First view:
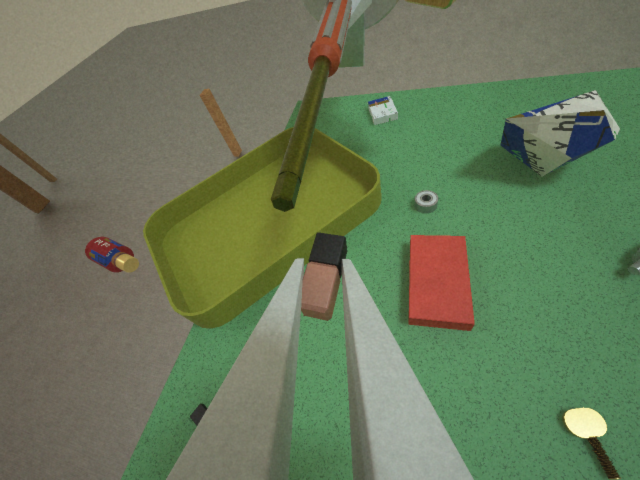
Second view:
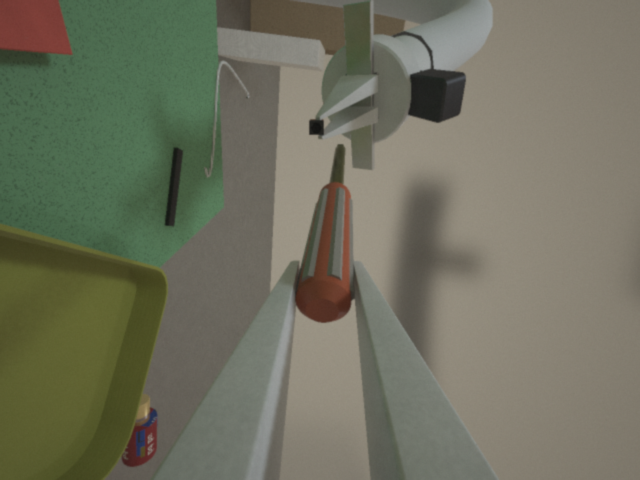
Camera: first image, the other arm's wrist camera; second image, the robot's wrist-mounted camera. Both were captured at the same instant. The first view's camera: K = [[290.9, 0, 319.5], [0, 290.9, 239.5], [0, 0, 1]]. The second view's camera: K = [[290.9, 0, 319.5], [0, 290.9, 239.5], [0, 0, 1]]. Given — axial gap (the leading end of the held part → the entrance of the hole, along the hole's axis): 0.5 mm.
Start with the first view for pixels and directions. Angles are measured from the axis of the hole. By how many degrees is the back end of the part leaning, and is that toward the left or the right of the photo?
5°, toward the left.
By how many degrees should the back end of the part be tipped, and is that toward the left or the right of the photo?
5°, toward the right.
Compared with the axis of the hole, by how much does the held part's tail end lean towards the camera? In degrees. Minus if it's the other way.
-7
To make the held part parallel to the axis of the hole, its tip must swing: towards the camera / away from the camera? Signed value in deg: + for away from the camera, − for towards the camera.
7
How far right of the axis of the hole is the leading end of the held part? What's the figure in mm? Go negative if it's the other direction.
-18.0
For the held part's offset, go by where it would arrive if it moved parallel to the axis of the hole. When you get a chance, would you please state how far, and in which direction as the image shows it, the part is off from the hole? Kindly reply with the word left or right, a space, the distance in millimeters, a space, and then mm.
left 18.0 mm
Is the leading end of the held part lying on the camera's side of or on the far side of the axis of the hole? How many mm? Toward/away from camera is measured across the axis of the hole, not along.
camera's side, 11.6 mm
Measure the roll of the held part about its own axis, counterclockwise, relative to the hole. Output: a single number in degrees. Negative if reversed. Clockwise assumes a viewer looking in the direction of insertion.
1
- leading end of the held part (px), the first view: [282, 204]
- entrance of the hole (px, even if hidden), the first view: [332, 242]
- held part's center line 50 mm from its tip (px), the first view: [310, 106]
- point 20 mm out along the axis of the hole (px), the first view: [345, 194]
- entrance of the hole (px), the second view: [316, 127]
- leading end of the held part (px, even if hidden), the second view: [340, 148]
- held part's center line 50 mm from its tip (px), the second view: [337, 171]
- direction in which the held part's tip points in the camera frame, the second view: [0.09, -0.52, 0.85]
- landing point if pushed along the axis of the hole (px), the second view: [340, 148]
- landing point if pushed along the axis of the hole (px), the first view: [281, 206]
